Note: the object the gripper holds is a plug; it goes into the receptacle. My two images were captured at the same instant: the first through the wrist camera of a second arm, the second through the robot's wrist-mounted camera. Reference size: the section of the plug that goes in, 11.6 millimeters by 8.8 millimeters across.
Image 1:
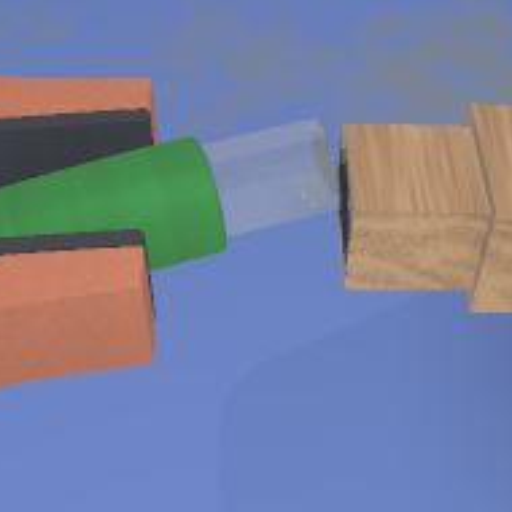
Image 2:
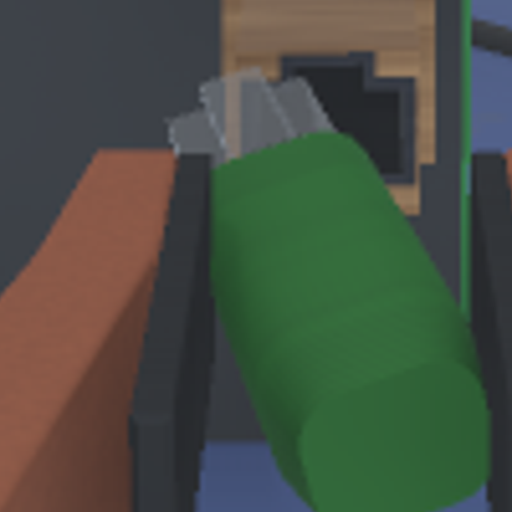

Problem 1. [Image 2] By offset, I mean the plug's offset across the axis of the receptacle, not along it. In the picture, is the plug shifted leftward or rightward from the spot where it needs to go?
It's shifted leftward.
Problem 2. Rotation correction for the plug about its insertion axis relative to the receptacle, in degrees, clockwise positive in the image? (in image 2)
+14.0
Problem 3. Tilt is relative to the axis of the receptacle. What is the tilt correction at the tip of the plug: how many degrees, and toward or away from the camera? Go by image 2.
3.1° away from the camera
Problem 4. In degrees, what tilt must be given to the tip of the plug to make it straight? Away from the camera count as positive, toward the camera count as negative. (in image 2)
+3.1°
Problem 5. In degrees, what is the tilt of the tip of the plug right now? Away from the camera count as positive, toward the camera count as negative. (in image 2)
-3.1°
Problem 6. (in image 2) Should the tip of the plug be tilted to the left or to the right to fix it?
The tip should be tilted to the right.
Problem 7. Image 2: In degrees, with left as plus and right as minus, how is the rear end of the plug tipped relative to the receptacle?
-14.6°
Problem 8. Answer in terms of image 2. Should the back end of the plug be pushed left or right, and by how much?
Left, 14.6°
